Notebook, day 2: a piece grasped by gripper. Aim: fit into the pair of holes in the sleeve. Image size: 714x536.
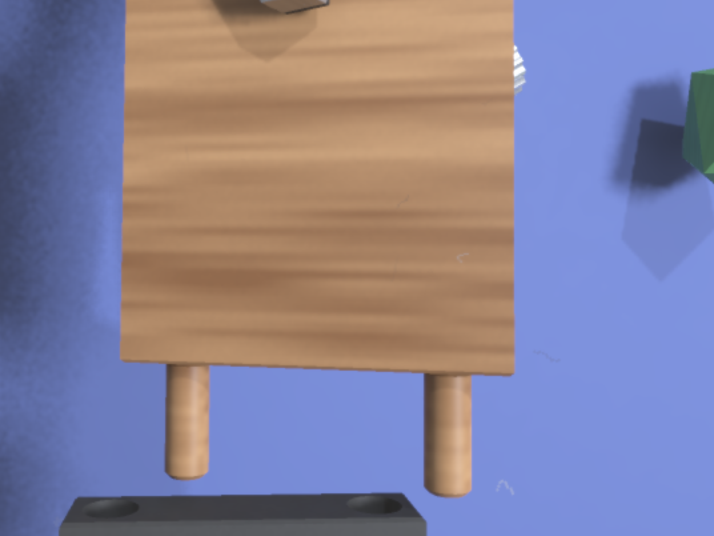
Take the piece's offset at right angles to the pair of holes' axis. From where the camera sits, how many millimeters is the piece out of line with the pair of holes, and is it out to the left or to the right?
7.8 mm, to the right
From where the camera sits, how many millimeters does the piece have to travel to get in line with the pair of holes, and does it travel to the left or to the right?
7.8 mm, to the left
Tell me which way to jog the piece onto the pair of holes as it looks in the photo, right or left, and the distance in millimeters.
Left, 7.8 millimeters
